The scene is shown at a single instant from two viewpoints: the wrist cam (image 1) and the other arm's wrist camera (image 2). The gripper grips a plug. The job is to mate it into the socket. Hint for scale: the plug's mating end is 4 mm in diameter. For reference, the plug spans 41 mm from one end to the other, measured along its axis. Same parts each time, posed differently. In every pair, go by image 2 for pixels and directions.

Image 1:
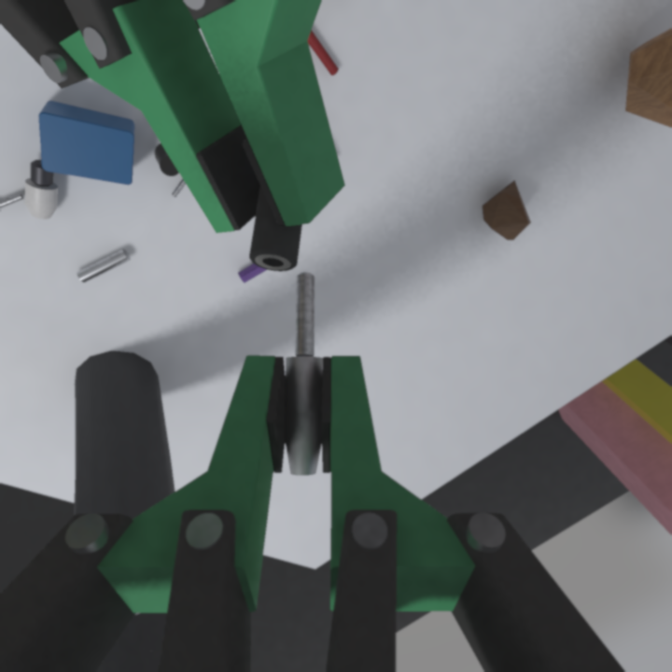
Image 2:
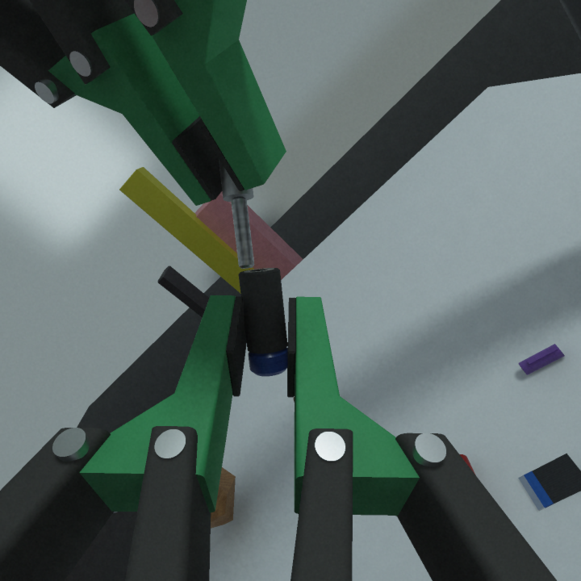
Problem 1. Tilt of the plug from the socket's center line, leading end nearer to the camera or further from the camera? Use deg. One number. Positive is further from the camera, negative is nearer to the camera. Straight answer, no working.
-8

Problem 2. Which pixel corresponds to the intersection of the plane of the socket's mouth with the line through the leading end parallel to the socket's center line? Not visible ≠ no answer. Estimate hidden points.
(247, 269)

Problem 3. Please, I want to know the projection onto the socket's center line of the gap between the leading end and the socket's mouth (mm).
0 mm

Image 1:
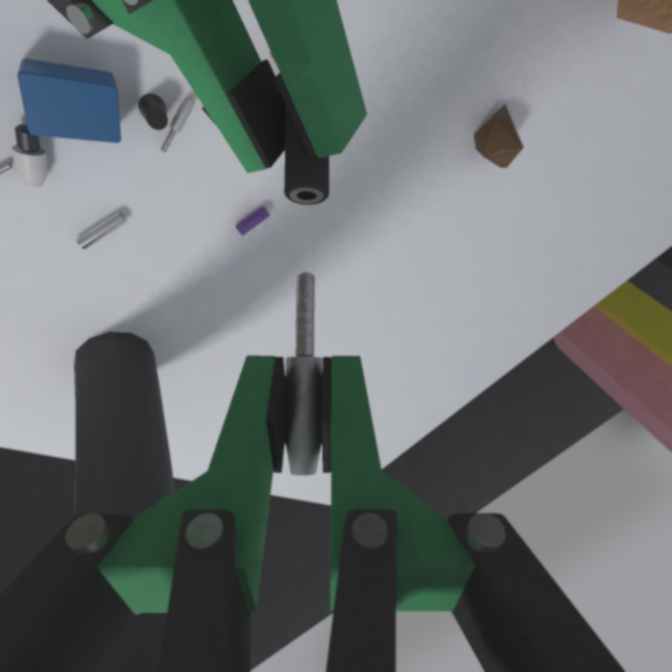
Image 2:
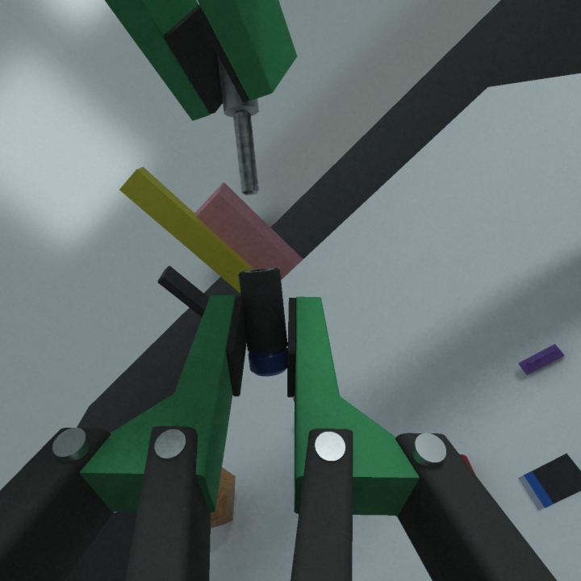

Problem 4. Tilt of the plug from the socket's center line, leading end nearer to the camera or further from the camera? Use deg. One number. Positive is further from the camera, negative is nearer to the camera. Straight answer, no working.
0

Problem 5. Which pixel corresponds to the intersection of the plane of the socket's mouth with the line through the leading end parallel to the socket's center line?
(259, 270)

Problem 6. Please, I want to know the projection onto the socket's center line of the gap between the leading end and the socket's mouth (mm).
18 mm

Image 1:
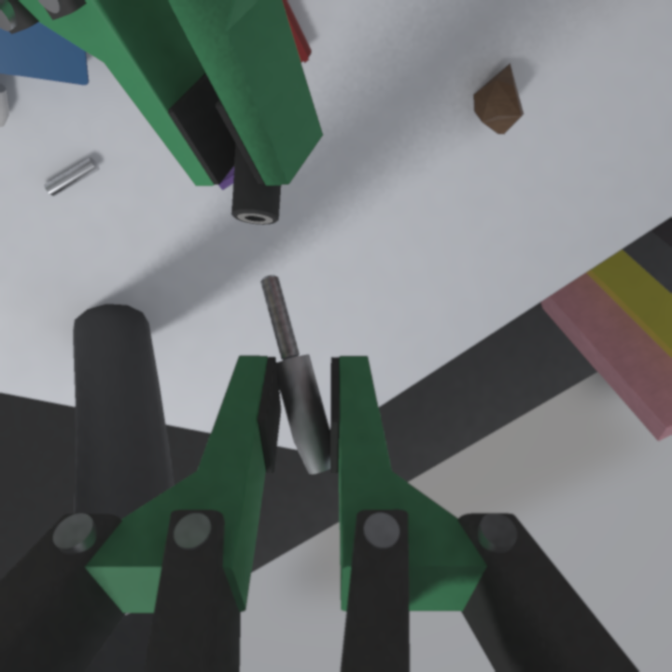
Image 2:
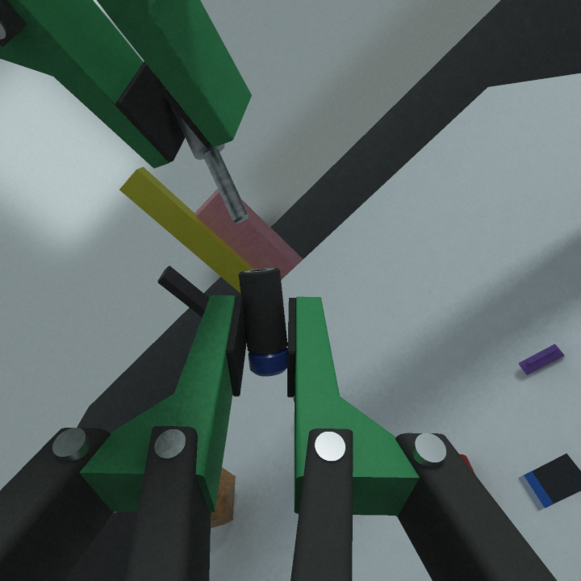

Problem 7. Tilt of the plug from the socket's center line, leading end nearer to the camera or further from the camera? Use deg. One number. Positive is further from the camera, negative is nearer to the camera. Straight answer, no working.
-8

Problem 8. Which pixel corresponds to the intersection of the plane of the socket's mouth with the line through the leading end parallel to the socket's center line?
(247, 270)

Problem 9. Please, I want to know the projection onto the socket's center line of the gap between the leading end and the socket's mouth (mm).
12 mm

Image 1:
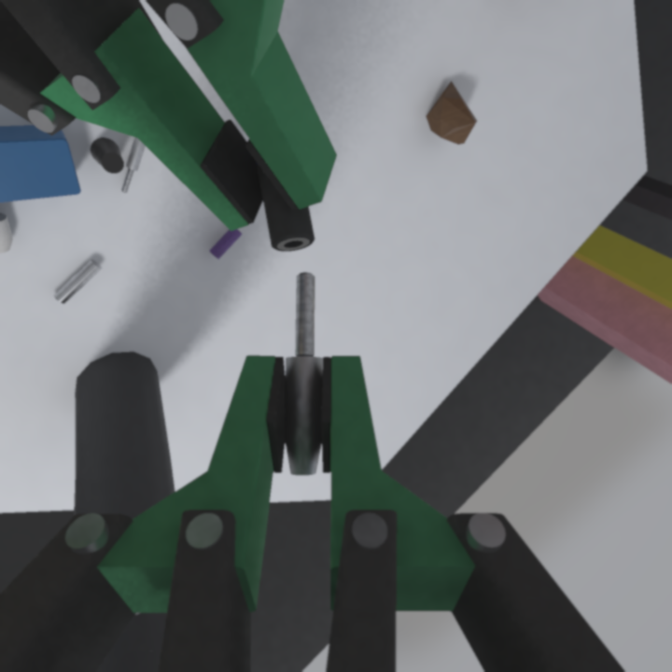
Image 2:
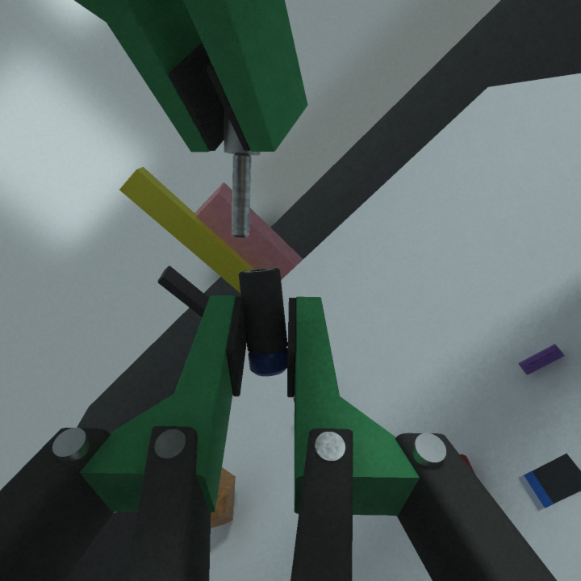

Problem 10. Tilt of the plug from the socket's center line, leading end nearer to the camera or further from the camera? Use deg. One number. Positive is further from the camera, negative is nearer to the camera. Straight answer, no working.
+8

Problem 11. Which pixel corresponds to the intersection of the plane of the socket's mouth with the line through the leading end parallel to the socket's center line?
(244, 272)

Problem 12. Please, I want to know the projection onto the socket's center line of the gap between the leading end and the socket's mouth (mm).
8 mm

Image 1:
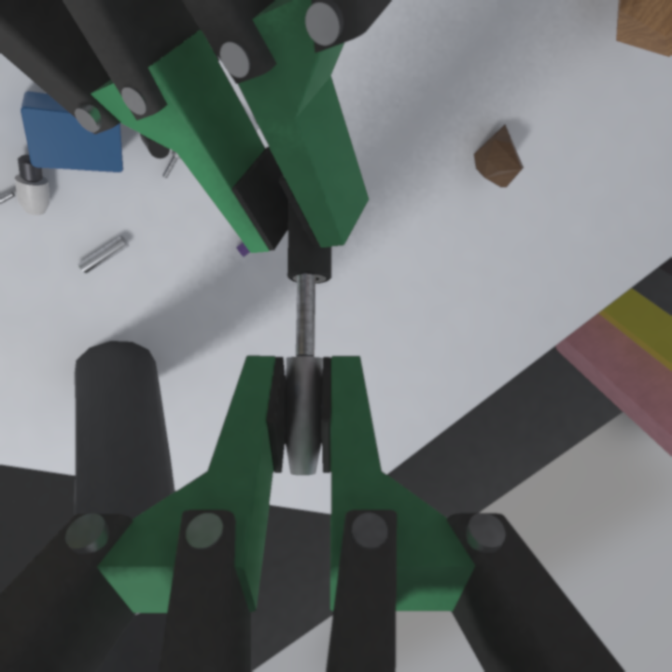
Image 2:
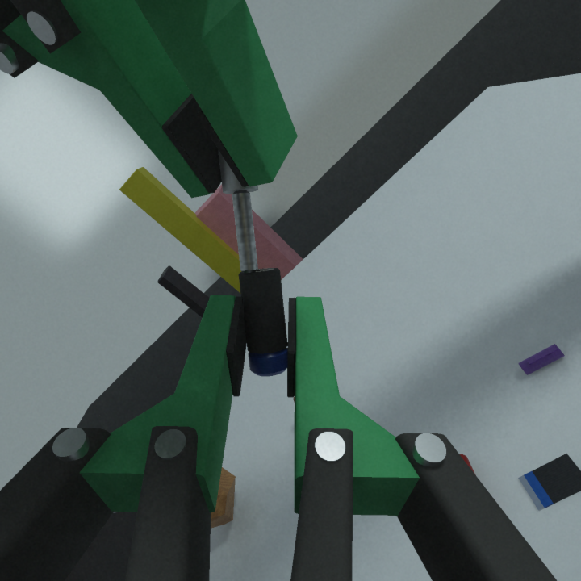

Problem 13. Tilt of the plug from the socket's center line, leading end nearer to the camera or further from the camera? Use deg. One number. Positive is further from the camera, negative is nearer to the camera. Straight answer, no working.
0

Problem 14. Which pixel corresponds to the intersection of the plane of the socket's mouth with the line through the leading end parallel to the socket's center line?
(249, 272)

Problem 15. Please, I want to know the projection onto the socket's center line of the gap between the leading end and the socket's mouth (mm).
0 mm

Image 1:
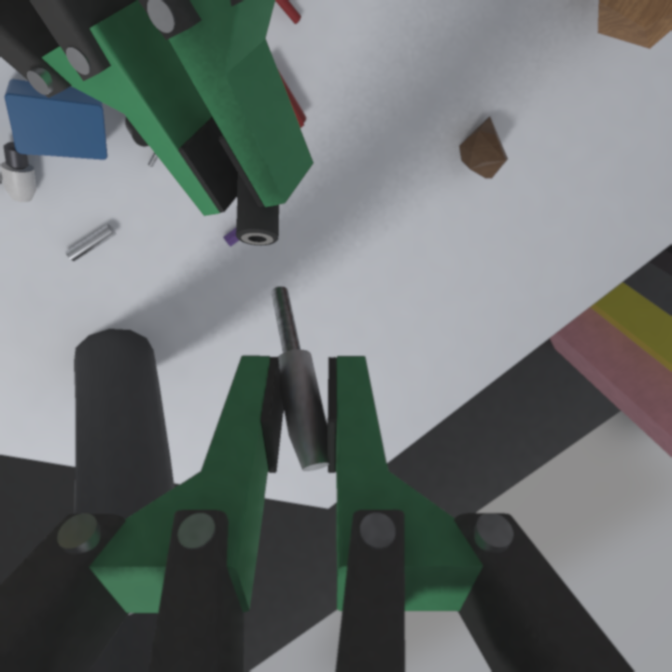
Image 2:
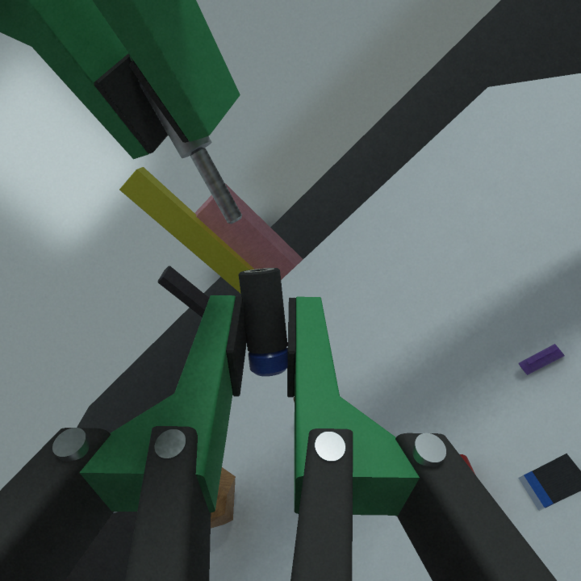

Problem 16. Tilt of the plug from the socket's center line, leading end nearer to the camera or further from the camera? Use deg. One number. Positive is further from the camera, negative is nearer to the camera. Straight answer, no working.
+8

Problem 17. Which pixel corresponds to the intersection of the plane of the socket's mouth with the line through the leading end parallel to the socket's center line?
(242, 271)

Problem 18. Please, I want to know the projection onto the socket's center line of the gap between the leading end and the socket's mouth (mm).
12 mm
